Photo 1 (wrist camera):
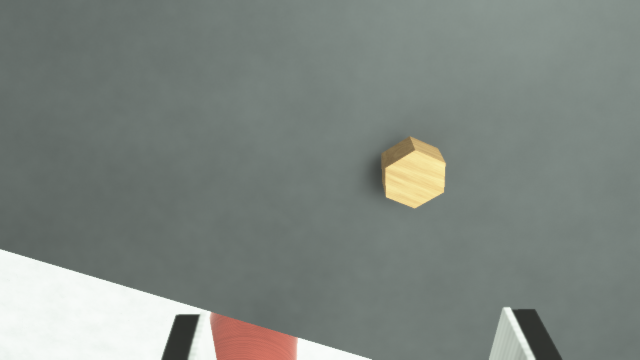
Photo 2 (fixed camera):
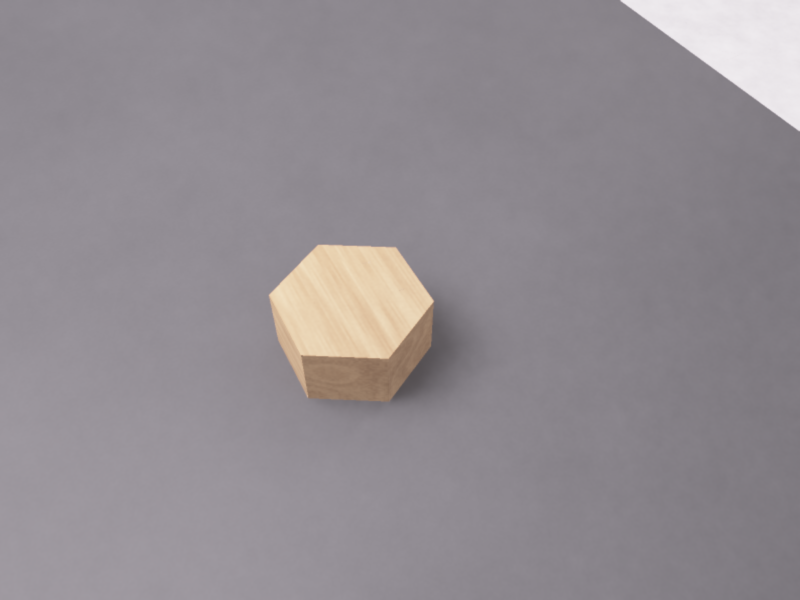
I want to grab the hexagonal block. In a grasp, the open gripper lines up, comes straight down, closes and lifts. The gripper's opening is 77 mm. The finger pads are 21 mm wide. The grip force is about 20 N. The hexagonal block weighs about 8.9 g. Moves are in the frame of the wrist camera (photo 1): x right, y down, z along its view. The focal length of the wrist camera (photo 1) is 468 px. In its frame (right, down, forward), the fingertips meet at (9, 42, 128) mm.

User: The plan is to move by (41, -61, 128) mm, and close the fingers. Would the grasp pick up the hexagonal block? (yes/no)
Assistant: yes

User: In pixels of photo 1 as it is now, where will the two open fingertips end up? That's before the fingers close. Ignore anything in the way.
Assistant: (341, 146) and (482, 145)

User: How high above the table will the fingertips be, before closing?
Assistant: 5 mm
